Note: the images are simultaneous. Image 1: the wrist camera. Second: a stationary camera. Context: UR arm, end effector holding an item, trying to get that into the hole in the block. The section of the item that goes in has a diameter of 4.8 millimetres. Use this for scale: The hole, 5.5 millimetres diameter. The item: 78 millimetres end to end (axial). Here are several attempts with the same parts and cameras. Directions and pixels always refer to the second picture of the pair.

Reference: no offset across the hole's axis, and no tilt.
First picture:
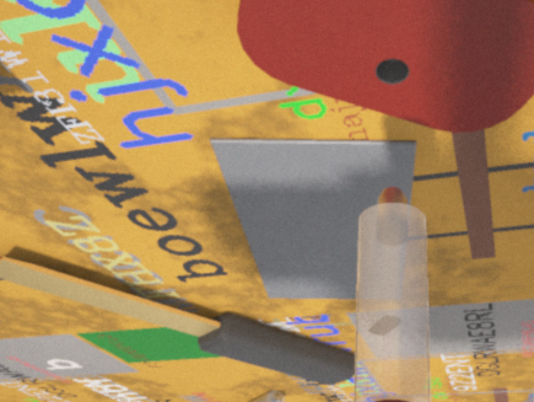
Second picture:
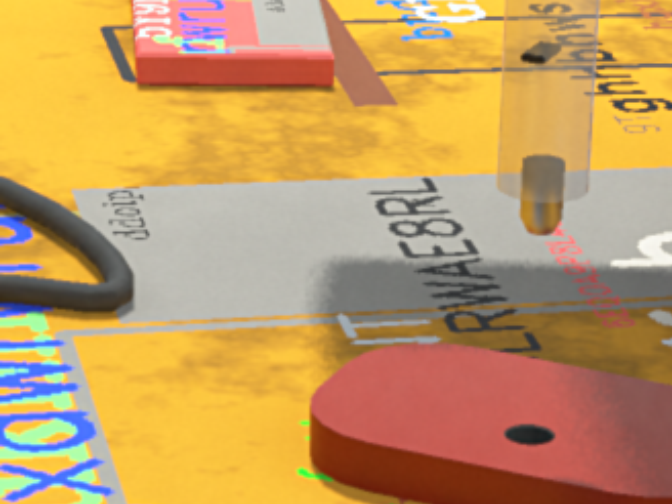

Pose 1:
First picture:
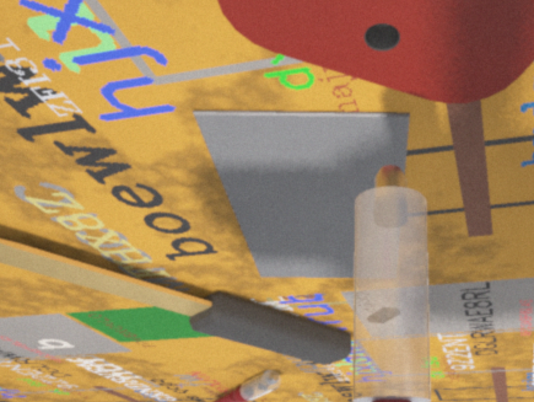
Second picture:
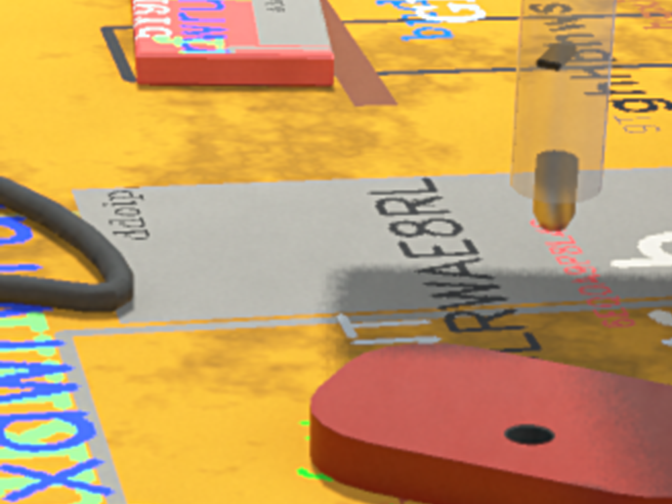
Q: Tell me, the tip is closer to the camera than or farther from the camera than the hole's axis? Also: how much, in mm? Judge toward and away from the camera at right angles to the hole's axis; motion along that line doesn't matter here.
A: Farther, 0.2 mm
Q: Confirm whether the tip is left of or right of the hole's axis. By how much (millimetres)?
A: Right, 1.4 mm
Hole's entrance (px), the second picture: x=529, y=434

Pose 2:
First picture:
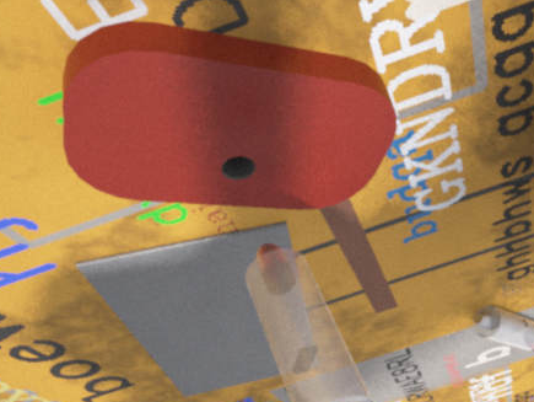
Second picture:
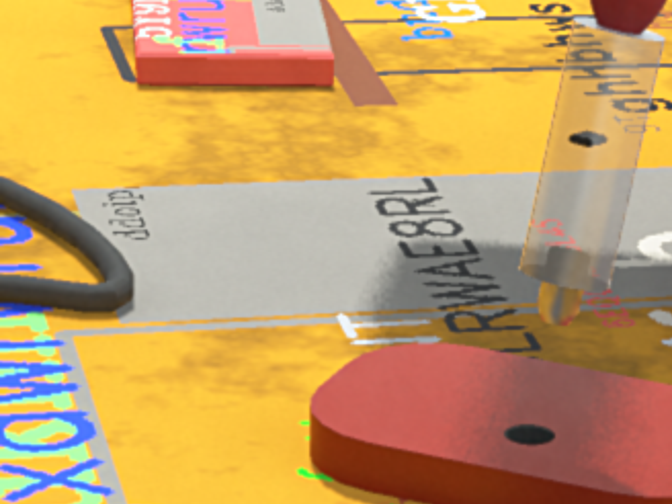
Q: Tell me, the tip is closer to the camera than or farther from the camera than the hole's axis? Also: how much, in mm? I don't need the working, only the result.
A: Closer, 3.4 mm
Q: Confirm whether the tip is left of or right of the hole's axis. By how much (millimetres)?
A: Right, 2.2 mm
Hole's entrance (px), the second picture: x=529, y=434

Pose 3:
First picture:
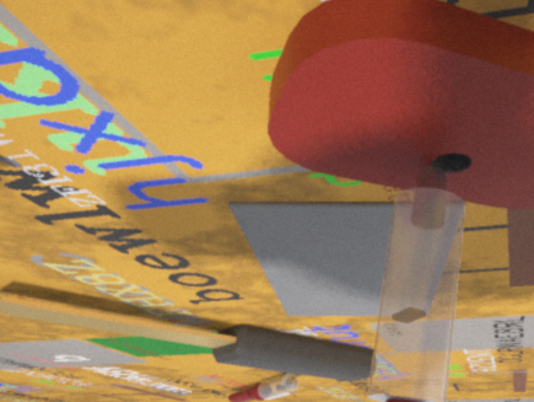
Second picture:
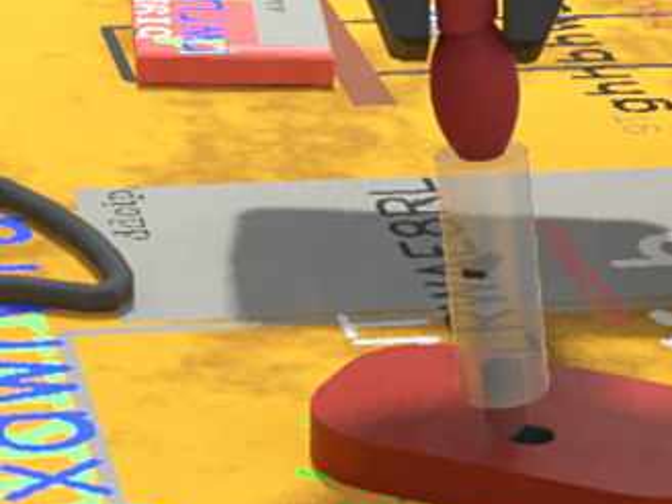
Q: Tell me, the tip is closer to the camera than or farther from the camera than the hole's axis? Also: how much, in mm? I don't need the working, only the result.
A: Closer, 1.1 mm
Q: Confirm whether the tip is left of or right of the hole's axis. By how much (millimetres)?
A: Left, 2.5 mm
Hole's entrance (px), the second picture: x=529, y=434

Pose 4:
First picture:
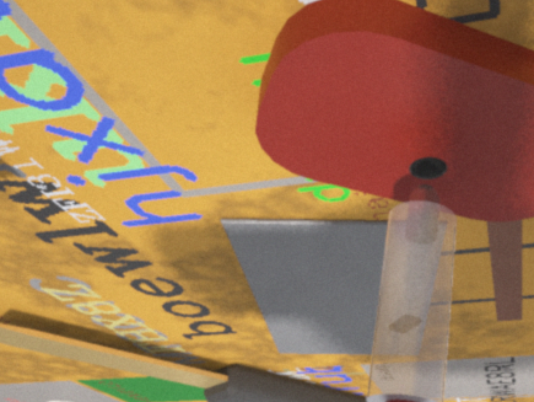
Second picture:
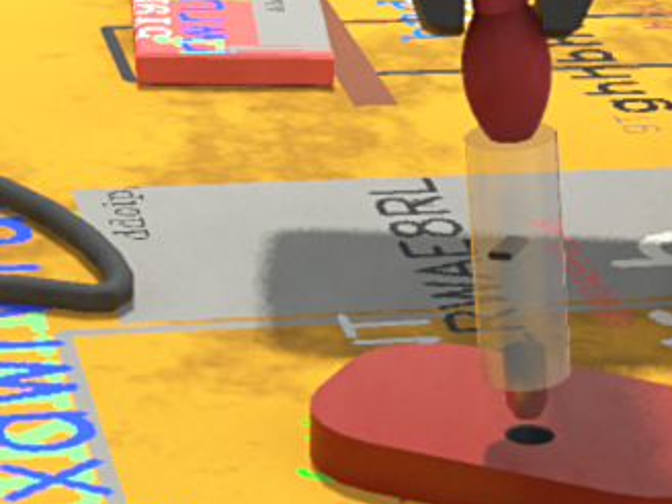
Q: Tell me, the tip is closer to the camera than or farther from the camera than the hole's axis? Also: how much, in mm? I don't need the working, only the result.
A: Closer, 1.4 mm
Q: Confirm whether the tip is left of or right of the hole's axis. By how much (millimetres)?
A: Left, 0.3 mm
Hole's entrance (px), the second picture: x=529, y=434

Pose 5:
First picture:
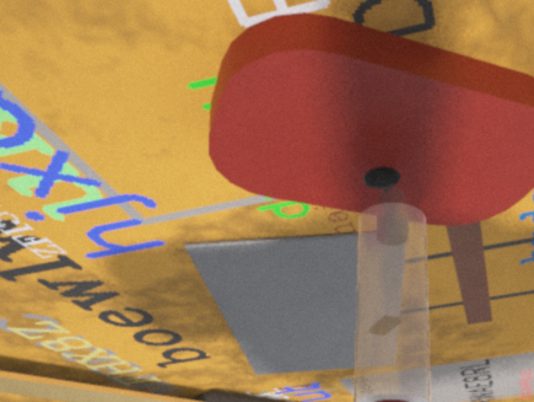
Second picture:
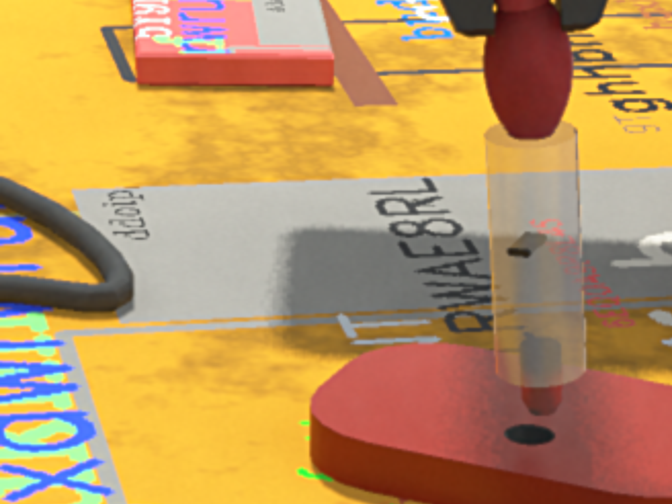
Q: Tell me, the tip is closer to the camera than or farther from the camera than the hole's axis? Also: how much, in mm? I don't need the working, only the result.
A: Farther, 0.3 mm
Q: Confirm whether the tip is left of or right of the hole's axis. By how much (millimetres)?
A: Right, 1.4 mm
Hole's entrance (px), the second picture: x=529, y=434
